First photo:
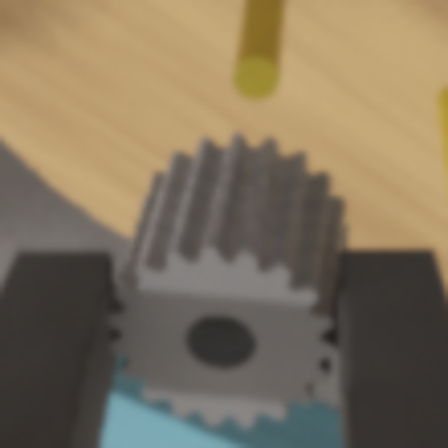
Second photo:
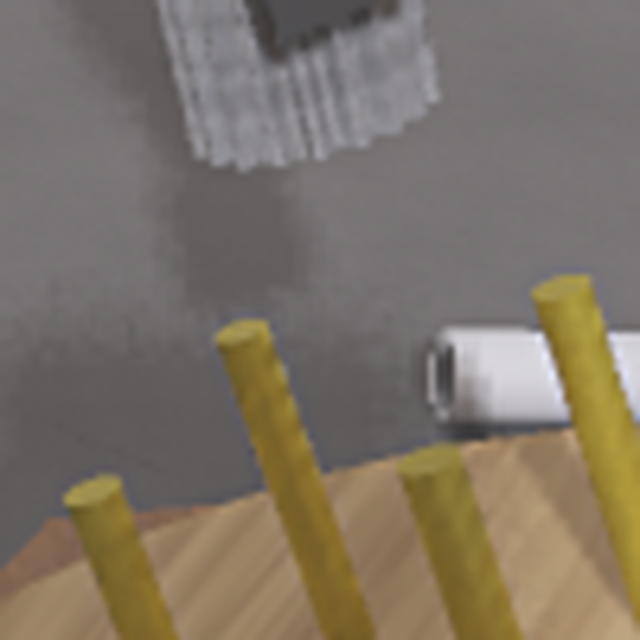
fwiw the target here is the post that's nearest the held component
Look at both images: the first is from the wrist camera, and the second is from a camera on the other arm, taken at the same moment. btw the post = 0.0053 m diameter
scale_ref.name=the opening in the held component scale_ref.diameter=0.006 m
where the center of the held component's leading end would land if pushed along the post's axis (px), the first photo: (261, 81)

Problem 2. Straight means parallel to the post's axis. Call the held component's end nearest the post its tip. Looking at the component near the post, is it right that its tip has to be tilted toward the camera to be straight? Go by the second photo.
Yes

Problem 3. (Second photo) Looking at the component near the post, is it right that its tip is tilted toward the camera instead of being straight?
No
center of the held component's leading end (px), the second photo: (314, 118)
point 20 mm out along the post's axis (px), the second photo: (354, 242)
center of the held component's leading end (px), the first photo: (245, 221)

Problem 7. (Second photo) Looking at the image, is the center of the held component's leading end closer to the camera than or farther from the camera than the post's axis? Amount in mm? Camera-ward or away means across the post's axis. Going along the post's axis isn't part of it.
farther, 1 mm

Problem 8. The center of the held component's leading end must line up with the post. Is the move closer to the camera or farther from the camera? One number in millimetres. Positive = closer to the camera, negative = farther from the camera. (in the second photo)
+1
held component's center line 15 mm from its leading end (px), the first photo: (224, 323)
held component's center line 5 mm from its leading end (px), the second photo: (300, 59)
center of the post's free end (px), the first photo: (256, 79)
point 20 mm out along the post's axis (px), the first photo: (246, 164)
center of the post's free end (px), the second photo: (428, 460)
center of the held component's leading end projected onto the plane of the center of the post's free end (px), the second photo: (429, 456)
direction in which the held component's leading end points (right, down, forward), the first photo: [0.09, -0.59, 0.80]
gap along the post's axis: 31 mm

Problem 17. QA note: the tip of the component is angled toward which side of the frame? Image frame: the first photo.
Right
